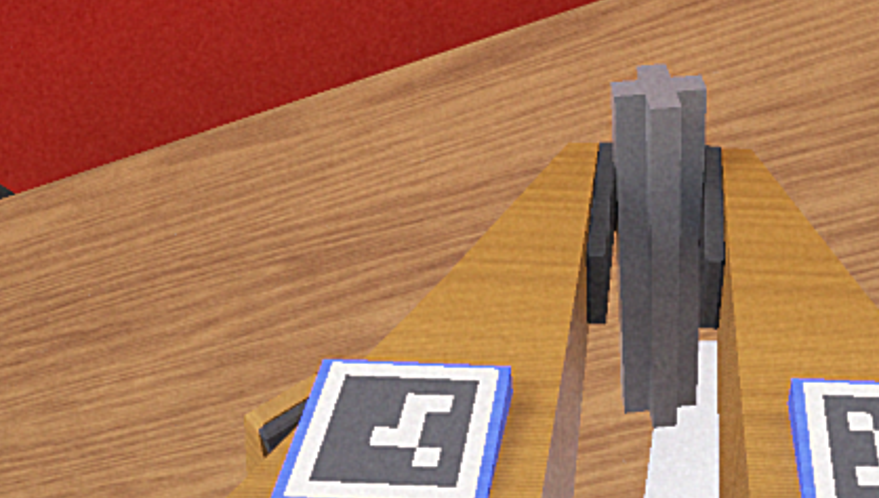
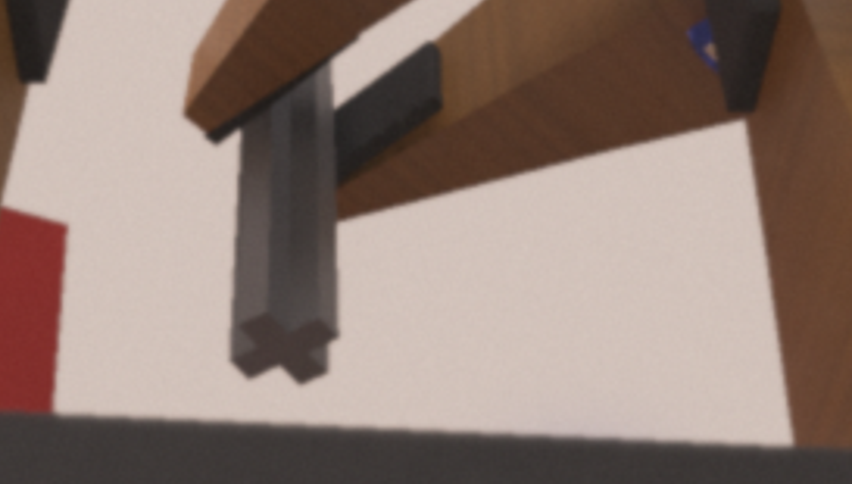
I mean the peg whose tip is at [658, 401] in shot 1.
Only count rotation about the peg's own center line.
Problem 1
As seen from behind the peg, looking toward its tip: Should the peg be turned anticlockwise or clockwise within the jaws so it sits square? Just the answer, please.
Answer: clockwise

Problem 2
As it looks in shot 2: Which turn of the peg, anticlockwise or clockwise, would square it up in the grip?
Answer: anticlockwise

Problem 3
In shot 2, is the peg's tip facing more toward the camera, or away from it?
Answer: toward

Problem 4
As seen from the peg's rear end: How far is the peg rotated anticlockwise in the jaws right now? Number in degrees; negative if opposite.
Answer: 10.5
